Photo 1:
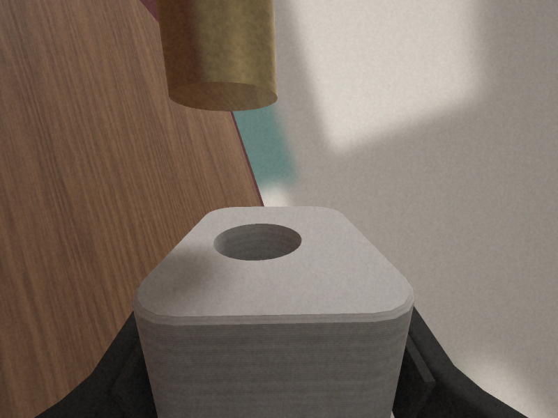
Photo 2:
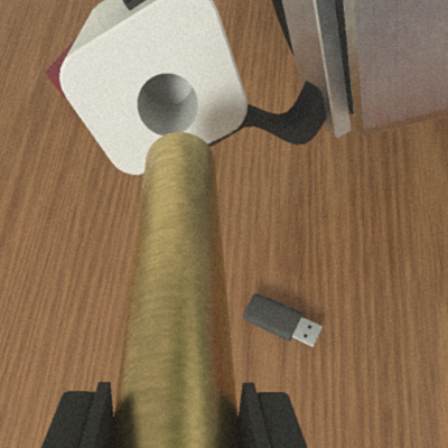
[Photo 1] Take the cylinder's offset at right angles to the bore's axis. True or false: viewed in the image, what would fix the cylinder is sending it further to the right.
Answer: True

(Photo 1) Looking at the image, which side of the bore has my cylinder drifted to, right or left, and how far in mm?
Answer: Left, 4.7 mm

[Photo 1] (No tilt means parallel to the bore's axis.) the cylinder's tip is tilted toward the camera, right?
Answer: yes
